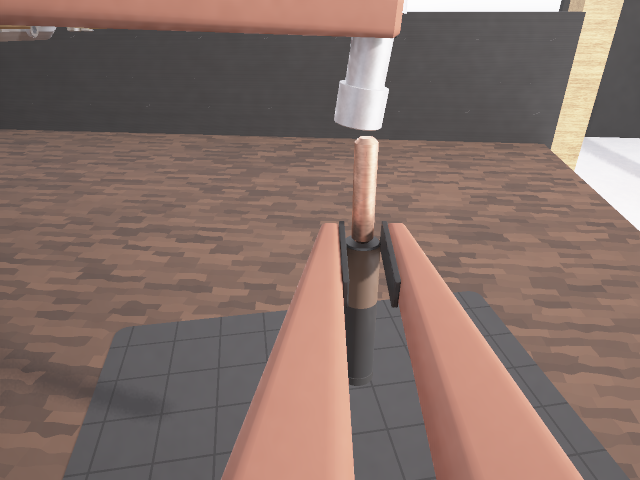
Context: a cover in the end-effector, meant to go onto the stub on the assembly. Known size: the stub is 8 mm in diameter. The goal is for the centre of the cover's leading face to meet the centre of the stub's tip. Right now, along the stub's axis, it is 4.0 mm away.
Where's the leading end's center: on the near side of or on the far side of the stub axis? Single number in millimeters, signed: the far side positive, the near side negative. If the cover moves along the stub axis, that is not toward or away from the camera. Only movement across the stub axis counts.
1.6
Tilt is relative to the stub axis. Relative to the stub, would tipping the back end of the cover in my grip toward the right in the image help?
No
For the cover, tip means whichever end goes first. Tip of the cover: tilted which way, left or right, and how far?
8.2° to the left
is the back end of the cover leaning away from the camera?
no
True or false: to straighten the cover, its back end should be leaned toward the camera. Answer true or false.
false
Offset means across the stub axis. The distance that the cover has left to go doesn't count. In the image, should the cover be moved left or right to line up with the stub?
Right
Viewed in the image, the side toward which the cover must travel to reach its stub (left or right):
Right
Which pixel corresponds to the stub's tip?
(366, 137)
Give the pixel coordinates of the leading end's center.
(357, 123)
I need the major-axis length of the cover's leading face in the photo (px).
48 px
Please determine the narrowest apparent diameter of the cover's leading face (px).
11 px
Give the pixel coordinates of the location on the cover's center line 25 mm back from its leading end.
(372, 41)
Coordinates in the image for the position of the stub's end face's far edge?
(366, 135)
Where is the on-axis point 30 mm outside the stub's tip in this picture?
(371, 36)
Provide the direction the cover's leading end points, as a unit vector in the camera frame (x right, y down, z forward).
[-0.14, 0.87, 0.48]
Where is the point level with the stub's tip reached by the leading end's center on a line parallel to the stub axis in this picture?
(357, 136)
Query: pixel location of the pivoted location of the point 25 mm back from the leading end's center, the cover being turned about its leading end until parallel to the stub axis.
(360, 40)
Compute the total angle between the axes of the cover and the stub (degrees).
8.5 degrees
